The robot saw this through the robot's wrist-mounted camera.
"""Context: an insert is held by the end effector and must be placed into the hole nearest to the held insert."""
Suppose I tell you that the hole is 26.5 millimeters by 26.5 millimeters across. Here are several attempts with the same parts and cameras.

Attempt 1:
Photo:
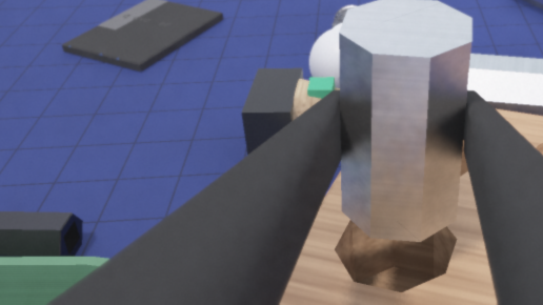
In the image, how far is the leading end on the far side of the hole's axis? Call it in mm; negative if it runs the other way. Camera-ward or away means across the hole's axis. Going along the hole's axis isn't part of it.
4
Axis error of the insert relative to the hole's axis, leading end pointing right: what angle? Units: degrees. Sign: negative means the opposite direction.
-3
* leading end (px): [401, 199]

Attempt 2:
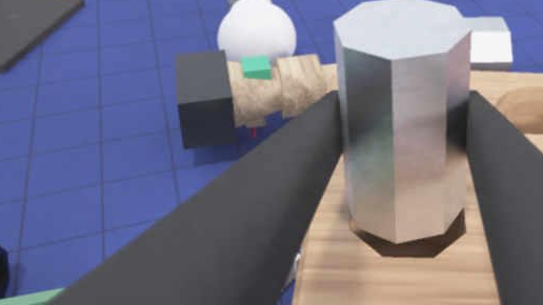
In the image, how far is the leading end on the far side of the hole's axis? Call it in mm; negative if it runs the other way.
2
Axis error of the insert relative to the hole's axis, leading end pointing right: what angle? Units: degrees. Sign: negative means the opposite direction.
4
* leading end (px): [405, 199]

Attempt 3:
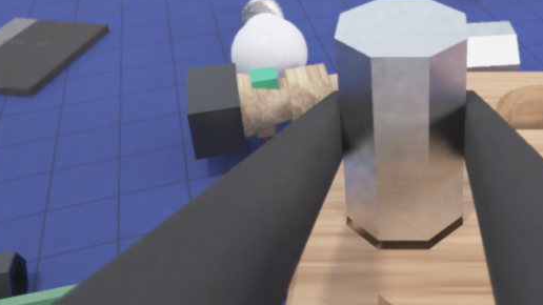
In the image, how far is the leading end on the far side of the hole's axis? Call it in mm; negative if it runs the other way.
0
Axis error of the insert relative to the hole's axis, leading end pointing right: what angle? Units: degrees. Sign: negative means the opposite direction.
0
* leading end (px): [404, 199]

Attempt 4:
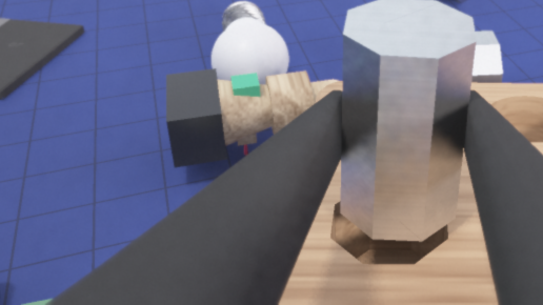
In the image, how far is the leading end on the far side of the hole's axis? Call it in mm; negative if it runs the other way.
2
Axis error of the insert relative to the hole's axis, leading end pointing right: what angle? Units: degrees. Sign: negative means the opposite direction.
-2
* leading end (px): [398, 199]
